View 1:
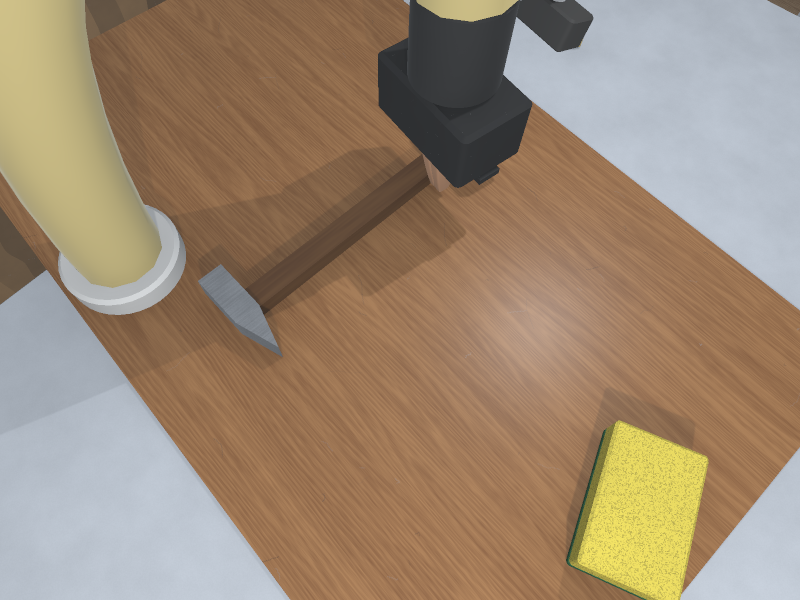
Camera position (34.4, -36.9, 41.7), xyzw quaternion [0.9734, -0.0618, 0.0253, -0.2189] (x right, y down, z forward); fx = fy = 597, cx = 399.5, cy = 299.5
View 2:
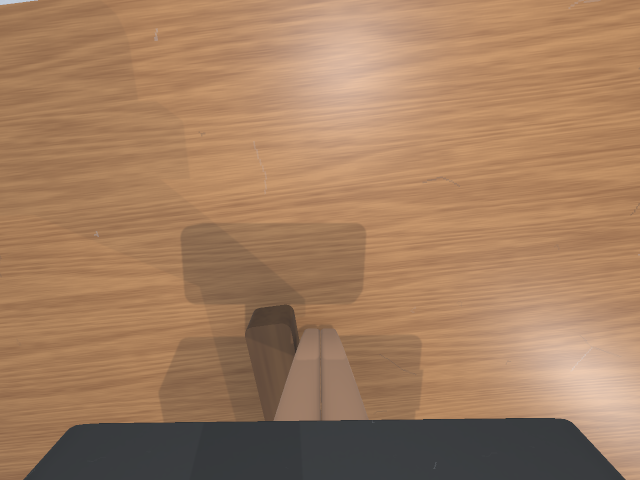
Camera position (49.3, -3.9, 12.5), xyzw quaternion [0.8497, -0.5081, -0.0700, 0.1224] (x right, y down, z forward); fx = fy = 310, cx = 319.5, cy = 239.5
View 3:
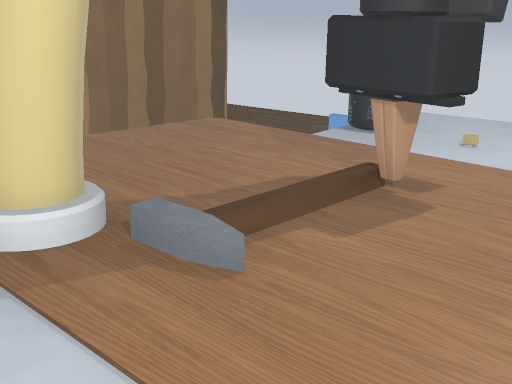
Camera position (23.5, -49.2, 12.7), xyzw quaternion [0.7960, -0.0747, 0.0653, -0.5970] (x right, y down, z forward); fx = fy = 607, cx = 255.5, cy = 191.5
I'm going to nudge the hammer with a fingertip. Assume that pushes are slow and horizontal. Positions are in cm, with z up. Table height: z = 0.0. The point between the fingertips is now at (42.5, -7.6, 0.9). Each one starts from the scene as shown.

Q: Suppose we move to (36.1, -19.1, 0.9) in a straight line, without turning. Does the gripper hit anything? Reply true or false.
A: false

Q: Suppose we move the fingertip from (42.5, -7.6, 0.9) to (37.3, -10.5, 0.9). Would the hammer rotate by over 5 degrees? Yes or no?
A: No

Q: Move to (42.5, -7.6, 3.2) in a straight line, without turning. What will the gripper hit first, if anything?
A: Nothing
